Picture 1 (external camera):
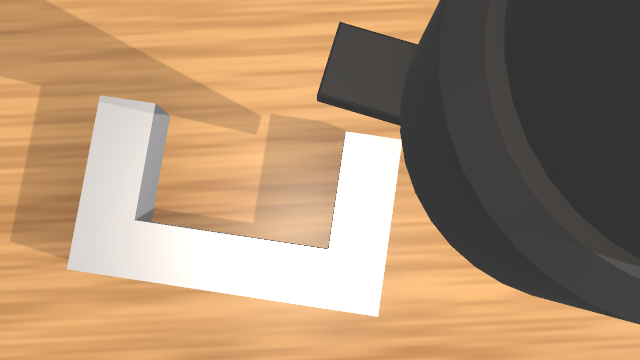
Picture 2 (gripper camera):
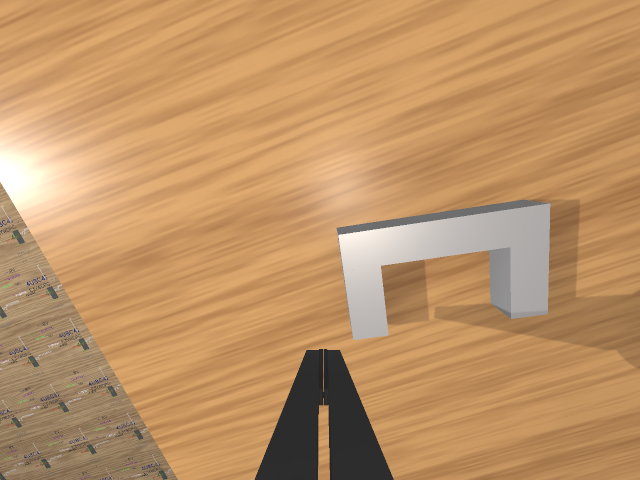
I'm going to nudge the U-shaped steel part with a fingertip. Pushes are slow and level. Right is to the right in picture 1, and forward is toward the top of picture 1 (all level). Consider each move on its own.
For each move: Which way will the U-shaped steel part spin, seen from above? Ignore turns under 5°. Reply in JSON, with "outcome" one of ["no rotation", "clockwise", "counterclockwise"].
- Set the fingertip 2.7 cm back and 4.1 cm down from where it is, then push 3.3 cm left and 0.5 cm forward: {"outcome": "no rotation"}
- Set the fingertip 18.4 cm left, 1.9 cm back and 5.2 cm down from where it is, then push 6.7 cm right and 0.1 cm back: {"outcome": "no rotation"}
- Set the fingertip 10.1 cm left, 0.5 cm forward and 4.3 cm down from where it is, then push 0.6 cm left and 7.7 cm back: {"outcome": "counterclockwise"}
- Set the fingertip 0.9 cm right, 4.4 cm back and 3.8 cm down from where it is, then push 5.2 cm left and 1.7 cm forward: {"outcome": "no rotation"}
